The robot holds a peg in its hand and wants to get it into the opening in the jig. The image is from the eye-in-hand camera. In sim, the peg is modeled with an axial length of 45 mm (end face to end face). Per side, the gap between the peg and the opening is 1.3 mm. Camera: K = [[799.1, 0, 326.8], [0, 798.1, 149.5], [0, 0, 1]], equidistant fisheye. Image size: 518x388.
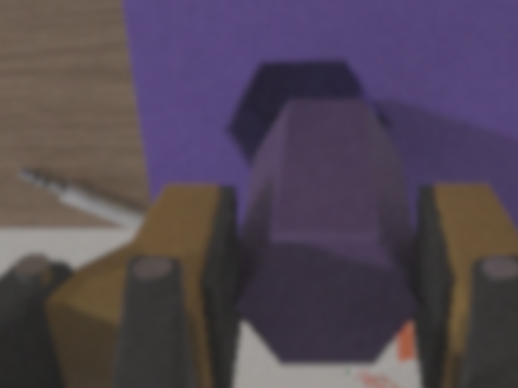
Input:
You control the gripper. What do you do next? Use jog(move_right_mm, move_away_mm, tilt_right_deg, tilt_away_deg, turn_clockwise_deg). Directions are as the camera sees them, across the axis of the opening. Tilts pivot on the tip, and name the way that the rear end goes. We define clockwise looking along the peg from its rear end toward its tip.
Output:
jog(-3.8, -3.8, 0, 0, -2)
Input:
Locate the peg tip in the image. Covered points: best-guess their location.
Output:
[327, 156]
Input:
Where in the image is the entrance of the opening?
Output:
[307, 128]
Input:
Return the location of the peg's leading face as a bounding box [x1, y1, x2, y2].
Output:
[263, 101, 391, 206]
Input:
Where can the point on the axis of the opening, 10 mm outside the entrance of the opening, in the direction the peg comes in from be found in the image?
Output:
[306, 153]
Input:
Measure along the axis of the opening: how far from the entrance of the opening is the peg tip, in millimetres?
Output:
3.6 mm
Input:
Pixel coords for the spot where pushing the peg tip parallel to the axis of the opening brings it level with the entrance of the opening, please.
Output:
[327, 147]
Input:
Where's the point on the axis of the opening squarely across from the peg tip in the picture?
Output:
[307, 137]
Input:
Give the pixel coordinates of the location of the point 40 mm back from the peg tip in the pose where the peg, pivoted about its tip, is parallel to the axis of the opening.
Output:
[327, 283]
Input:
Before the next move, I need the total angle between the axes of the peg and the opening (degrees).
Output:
0°
